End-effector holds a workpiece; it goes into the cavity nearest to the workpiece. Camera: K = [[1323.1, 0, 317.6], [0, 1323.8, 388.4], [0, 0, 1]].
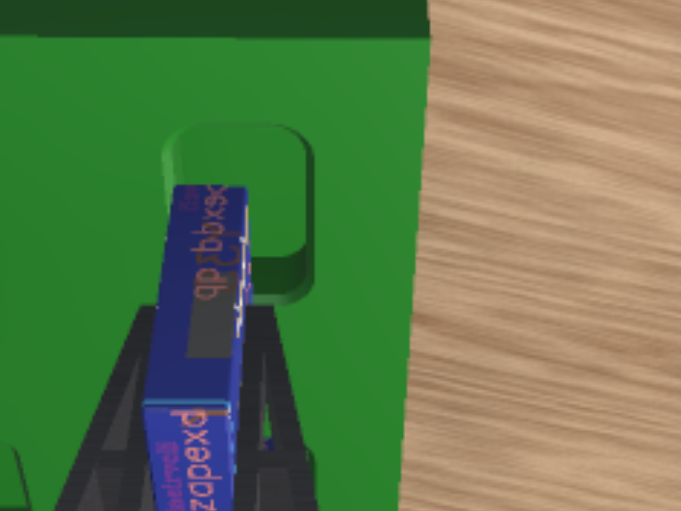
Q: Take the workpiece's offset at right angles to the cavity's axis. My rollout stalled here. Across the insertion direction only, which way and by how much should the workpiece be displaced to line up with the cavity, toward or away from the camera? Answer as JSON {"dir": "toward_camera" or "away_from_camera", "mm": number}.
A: {"dir": "toward_camera", "mm": 0.6}
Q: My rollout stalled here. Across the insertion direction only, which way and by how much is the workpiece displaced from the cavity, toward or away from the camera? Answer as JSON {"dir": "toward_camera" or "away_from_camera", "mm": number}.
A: {"dir": "away_from_camera", "mm": 0.6}
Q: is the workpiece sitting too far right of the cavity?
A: no
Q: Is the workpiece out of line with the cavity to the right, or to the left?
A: left
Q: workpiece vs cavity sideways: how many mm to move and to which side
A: 2.7 mm, right
